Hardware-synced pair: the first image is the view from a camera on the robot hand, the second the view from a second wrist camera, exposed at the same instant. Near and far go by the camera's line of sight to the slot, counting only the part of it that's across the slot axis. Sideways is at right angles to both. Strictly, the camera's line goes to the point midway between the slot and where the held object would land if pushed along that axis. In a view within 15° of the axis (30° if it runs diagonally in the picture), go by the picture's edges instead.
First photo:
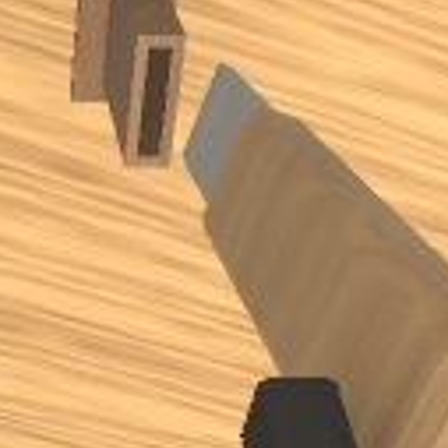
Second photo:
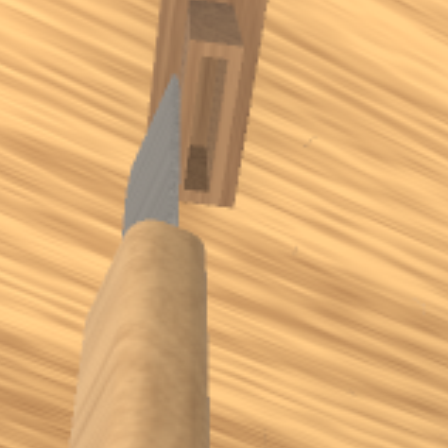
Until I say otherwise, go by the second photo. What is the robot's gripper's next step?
Swing the grasped putty knife's rear end 12 deg toward the viewer, pivoting on its leading end. Turn it 16 deg anticlockwise, as seen from its rear end. Shift the grasped putty knife 0.91 cm to the right. Then push it straight in.

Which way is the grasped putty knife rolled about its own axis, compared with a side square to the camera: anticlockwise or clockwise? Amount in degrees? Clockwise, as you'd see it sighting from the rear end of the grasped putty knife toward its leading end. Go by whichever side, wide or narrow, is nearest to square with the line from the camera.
19 deg clockwise

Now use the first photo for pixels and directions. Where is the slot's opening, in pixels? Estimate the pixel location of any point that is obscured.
(154, 103)

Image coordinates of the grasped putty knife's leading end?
(202, 108)

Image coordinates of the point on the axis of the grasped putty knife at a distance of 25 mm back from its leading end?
(226, 141)

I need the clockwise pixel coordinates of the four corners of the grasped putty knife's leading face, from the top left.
(218, 62), (222, 63), (186, 153), (182, 152)

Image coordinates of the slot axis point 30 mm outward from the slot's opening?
(177, 175)

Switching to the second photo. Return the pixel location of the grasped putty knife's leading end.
(153, 122)

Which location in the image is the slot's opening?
(205, 126)

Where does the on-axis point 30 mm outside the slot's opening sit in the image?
(208, 182)

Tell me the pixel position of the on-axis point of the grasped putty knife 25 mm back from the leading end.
(149, 198)

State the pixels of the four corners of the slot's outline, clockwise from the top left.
(201, 55), (228, 59), (208, 192), (183, 189)

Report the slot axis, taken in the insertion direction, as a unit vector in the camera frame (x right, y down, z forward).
[0.01, -0.53, 0.85]

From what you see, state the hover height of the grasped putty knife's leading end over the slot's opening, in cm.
0.19

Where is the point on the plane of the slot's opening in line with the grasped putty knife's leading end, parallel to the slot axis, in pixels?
(153, 119)

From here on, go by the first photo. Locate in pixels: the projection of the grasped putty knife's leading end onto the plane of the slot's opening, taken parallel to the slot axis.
(200, 104)

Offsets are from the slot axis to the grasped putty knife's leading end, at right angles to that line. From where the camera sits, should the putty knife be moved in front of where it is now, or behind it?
in front

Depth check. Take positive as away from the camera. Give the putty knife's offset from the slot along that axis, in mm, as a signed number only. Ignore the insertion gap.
+3.9

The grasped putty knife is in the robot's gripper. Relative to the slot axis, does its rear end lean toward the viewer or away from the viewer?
toward
